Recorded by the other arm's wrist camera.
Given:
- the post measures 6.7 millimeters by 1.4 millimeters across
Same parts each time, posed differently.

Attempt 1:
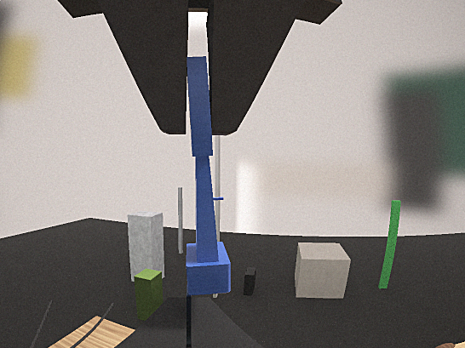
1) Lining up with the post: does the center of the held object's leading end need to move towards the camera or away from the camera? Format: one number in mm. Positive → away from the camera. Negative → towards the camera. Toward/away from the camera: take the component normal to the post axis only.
-0.9
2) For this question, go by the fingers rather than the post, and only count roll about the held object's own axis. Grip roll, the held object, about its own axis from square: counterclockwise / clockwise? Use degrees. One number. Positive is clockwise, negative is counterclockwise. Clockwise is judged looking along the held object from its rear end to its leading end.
0.0
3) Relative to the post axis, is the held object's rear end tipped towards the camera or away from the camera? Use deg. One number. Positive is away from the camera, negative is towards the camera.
-0.6

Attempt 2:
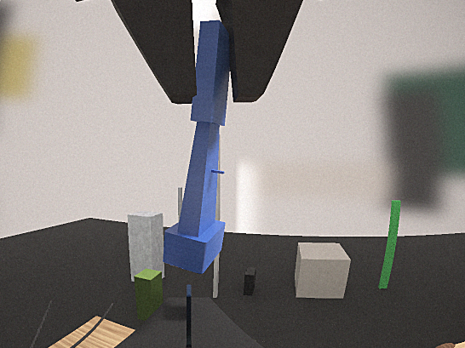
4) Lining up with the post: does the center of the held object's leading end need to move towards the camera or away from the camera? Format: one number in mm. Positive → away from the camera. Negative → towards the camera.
0.4
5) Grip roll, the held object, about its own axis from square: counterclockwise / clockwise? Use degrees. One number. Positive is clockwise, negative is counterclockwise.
24.3
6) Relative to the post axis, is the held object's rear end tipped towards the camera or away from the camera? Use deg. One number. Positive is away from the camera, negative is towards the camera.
-4.9

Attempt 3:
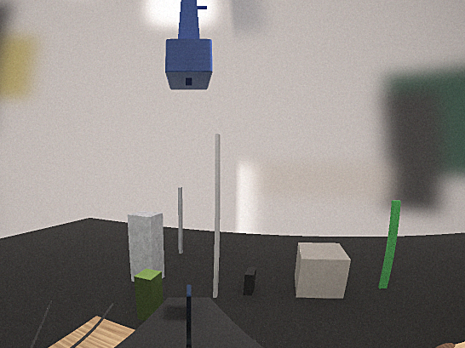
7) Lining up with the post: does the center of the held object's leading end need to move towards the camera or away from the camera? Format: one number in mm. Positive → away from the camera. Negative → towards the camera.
0.0
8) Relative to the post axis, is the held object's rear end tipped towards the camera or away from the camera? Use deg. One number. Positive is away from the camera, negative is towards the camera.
0.0

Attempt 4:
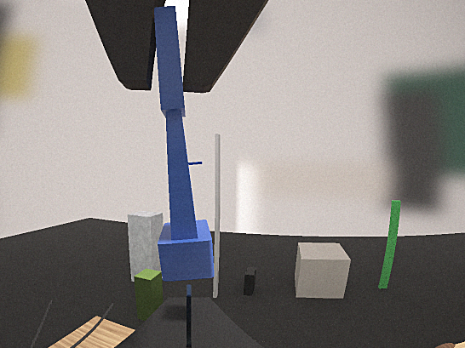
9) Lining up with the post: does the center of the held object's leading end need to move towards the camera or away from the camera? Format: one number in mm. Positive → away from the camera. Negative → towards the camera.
8.8
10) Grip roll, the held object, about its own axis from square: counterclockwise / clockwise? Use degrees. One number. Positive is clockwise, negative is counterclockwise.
0.0
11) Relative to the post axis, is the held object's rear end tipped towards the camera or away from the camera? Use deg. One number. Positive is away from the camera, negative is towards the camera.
0.0

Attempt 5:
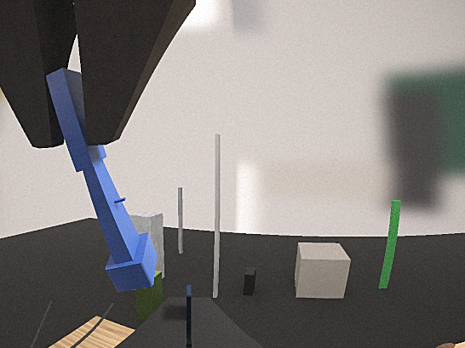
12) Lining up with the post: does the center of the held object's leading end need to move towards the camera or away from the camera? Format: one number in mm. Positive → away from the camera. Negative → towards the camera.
-6.1
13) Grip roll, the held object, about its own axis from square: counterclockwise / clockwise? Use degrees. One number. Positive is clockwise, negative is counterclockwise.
-1.7
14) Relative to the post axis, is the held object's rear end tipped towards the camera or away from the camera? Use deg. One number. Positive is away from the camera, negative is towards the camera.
-10.4

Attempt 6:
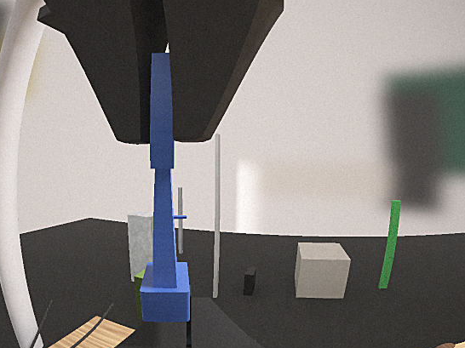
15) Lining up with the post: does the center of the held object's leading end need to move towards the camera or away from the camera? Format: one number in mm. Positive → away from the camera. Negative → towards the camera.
7.8
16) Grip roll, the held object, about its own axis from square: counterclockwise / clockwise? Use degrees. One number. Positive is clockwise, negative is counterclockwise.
-21.1
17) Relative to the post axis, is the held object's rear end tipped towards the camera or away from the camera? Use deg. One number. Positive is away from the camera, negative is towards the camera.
0.0

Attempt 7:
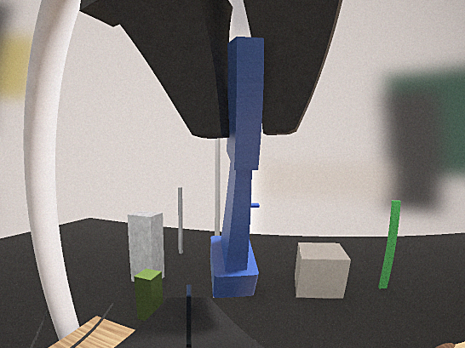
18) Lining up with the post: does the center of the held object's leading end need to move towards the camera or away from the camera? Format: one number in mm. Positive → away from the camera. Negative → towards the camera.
-1.6
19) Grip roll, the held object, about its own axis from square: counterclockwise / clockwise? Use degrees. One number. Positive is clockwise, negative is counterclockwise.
-23.3
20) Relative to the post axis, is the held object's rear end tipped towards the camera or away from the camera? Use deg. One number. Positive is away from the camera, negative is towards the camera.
-19.5

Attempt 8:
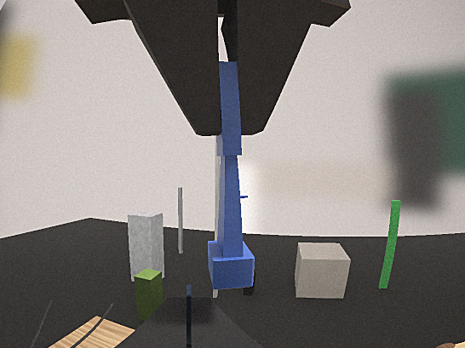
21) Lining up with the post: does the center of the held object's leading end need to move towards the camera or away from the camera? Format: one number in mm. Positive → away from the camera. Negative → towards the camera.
-4.0
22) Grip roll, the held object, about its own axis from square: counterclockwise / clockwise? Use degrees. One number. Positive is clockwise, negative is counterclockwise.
-1.0
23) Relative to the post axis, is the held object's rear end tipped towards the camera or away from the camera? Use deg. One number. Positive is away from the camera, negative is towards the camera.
0.4
